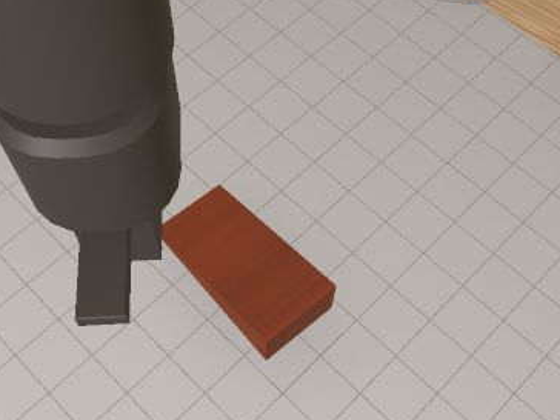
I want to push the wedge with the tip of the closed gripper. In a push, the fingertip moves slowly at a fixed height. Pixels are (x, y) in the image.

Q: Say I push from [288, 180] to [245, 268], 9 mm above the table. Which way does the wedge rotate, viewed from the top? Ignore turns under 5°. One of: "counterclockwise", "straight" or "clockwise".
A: counterclockwise
